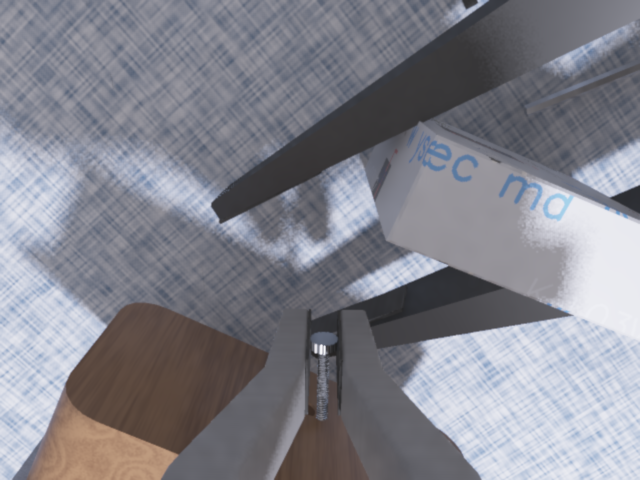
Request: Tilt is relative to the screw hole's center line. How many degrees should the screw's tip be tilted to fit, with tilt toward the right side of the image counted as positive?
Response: -24°

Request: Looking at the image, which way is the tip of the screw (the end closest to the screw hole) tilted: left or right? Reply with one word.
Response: right

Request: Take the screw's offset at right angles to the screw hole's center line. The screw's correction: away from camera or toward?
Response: Away from the camera.

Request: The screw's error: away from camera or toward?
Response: Toward the camera.

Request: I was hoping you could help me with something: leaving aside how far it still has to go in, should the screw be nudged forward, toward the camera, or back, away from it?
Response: back

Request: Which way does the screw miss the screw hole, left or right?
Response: right

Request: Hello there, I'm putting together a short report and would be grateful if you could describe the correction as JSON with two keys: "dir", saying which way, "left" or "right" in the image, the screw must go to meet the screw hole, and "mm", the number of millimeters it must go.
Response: {"dir": "left", "mm": 4.4}
